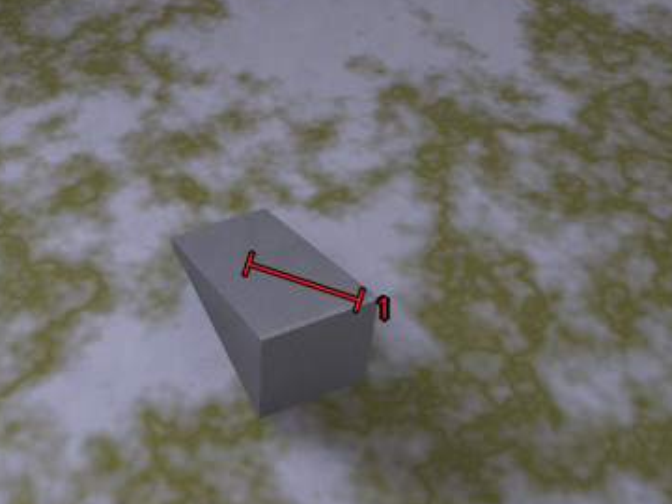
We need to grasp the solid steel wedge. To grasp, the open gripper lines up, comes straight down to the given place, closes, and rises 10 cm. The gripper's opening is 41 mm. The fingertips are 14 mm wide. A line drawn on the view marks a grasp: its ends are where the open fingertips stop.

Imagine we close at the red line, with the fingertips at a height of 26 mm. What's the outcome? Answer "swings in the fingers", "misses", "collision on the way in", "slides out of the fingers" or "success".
collision on the way in
